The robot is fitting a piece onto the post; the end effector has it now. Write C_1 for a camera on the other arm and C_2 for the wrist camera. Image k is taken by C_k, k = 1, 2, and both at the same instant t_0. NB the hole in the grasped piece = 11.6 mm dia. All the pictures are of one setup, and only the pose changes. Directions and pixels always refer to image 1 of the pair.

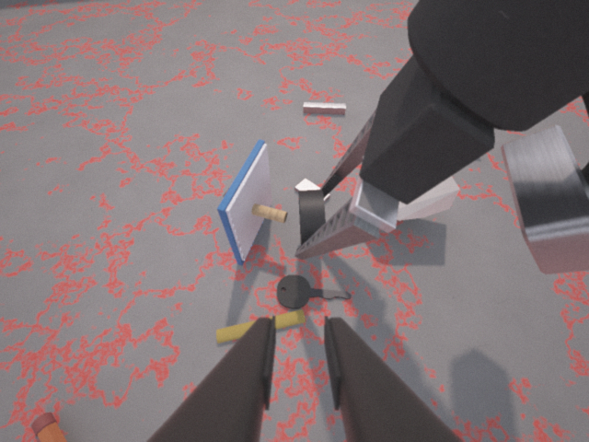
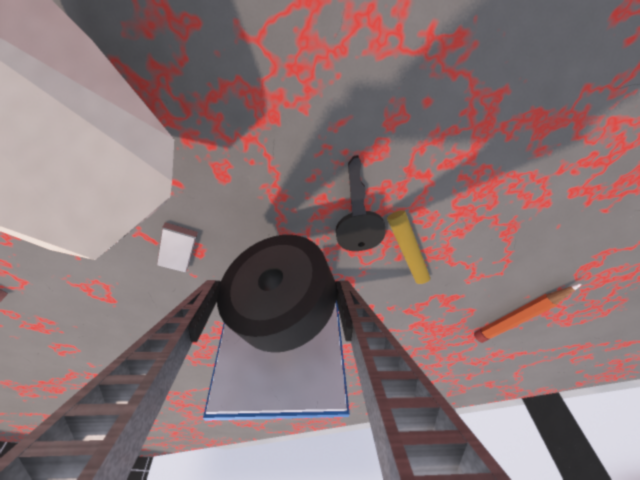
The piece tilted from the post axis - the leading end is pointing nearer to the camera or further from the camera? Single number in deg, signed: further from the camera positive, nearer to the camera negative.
-9
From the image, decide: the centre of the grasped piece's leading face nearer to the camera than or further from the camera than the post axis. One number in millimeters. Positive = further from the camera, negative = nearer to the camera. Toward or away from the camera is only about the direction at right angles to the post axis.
+1.3
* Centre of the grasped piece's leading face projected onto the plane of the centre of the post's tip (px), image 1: (285, 218)
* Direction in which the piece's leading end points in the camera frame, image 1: [-1.00, 0.05, 0.02]

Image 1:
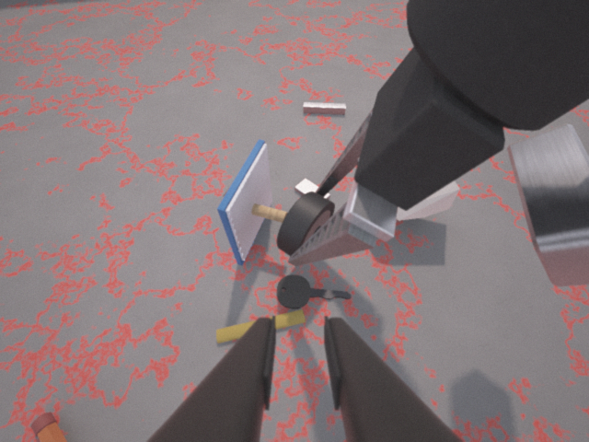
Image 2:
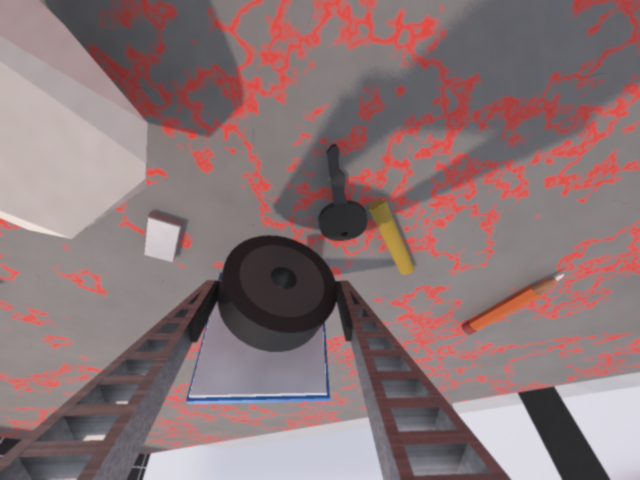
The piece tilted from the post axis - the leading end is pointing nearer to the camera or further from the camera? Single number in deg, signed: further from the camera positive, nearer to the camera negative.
+10
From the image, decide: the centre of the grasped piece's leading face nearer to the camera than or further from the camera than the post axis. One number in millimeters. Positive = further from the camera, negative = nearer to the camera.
-6.6
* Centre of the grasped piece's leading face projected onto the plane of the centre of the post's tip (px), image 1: (283, 216)
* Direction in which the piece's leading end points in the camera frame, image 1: [-0.81, -0.49, 0.32]

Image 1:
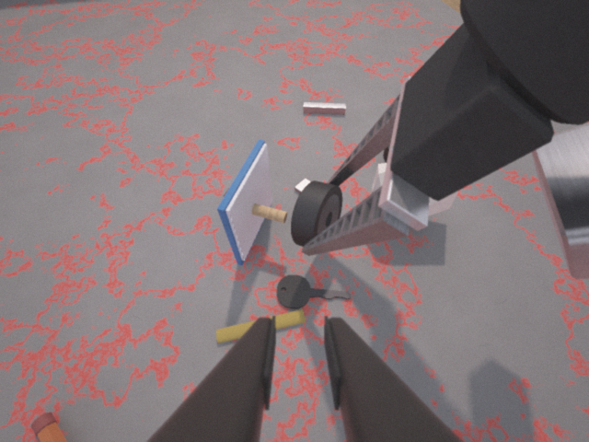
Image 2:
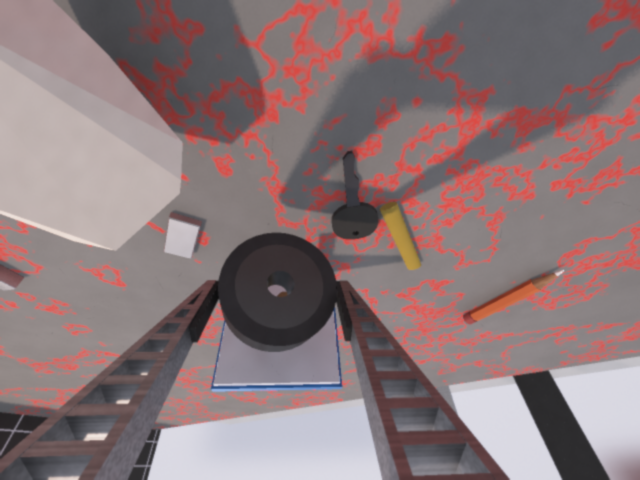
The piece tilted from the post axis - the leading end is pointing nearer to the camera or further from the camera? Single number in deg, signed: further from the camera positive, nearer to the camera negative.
+16
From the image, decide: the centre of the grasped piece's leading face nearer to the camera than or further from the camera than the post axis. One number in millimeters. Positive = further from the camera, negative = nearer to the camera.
-4.8
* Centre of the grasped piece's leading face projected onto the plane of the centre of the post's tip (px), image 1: (286, 207)
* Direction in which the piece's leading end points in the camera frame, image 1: [-0.86, -0.27, 0.43]
